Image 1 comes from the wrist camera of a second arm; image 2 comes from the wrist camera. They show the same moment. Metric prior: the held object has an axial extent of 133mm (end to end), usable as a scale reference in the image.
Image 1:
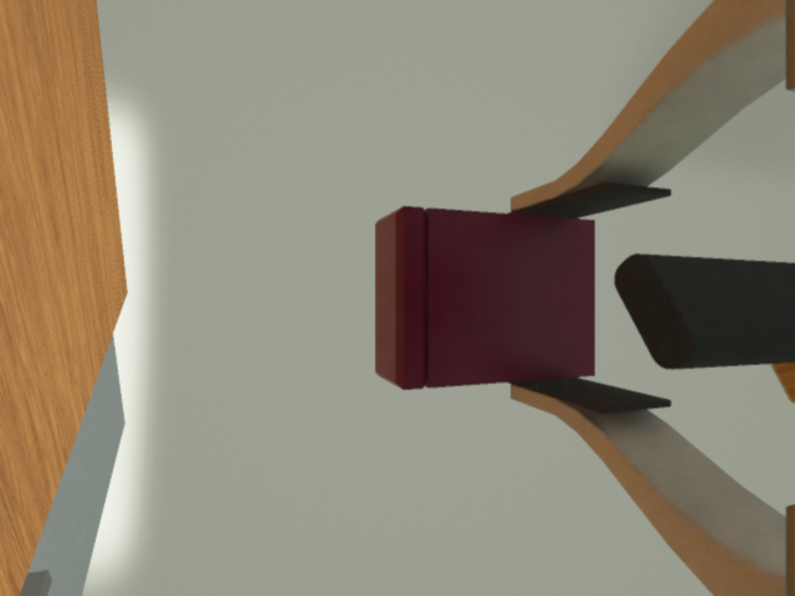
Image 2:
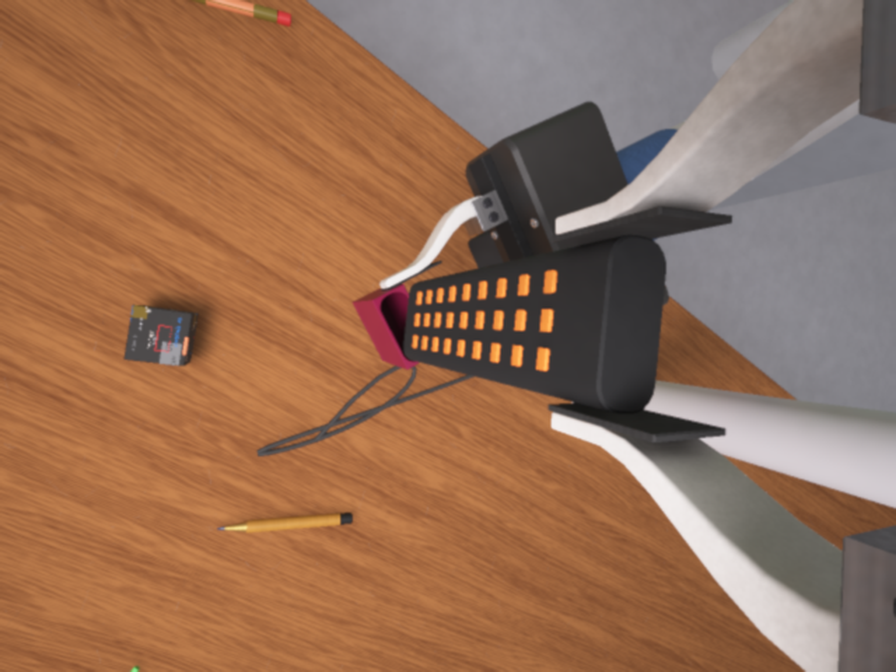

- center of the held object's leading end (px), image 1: (649, 309)
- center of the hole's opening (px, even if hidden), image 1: (570, 297)
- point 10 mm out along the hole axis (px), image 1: (600, 297)
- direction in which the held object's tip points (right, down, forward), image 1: [-0.94, -0.01, -0.33]
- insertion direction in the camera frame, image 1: [-0.94, 0.00, -0.34]
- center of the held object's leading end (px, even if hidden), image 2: (421, 321)
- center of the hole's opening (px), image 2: (405, 327)
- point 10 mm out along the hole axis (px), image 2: (412, 327)
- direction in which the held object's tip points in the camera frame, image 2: [-0.37, -0.03, 0.93]
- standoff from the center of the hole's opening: 27.5 mm
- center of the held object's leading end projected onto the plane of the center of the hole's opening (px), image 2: (403, 320)
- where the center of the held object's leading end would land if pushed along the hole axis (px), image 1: (572, 310)
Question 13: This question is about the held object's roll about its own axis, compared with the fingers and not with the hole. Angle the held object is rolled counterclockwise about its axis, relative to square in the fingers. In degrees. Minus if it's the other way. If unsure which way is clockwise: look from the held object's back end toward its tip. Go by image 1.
-5
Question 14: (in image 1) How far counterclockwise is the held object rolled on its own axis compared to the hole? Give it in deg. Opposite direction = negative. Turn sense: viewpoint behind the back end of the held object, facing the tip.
-34
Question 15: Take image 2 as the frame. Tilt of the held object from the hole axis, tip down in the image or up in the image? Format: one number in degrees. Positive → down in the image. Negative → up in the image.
1
